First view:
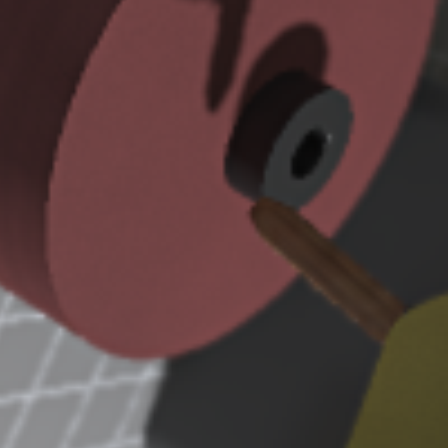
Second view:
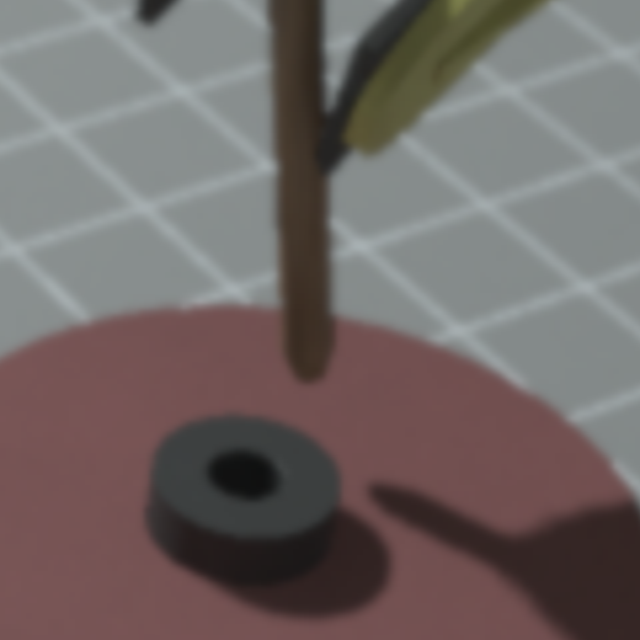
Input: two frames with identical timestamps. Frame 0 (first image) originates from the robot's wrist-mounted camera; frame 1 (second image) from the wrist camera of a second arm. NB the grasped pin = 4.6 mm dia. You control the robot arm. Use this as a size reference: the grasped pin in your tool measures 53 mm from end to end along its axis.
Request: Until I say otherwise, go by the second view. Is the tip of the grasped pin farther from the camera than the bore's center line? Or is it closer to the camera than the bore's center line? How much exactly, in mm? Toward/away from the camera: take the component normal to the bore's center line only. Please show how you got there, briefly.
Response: The second view: tip at [309, 375], bore at [246, 474]
The first view: tip at [258, 206], bore at [309, 153]
Let g be the gap along the axis, d the offset away from the second view's camera, and s the offset to the right in the second view
s ≈ 4.0 mm
In the second view it looks 9.1 mm out along the axis: 0.78 g + 0.63 d - 0.01 s = 9.1
In the first view it looks -1.9 mm out along the axis: 0.89 g - 0.23 d - 0.39 s = -1.9
Solving: g = 2.6 mm, d = 11.3 mm
=> 11.3 mm farther
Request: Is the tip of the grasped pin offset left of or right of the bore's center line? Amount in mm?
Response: 4.0 mm right
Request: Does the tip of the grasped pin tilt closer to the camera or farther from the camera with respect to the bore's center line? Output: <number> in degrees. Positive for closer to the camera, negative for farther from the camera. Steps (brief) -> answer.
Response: If it were straight, the grasped pin would be seen about 53° from end-on
It's seen about 60° from end-on
Its tail end leans 60 - 53 = 7° farther from the camera, so its tip points closer to the camera
=> 7
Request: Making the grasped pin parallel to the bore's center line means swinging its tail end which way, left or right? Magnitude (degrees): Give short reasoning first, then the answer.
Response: Tip at [309, 375]
30 mm back along its center line: [297, 56]
If it were straight, that would be at [353, 82]
The difference has a component of 59.3 px left
At about 12.5 px/mm, that's 59.3 / 12.5 = 4.7 mm
Its tail end leans asin(4.7 / 30) = 9° that way, so its tip points right
=> 9 degrees right
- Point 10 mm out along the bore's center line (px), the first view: [380, 192]
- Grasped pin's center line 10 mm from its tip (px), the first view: [326, 266]
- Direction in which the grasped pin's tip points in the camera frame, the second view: [0.10, 0.87, 0.48]
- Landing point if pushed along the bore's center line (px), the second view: [305, 399]
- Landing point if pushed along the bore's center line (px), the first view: [238, 195]
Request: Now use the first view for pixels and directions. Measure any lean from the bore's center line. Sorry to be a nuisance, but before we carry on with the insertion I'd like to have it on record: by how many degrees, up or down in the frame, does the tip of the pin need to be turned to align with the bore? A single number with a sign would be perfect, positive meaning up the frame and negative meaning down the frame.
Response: -11°
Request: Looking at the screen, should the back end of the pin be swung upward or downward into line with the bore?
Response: upward
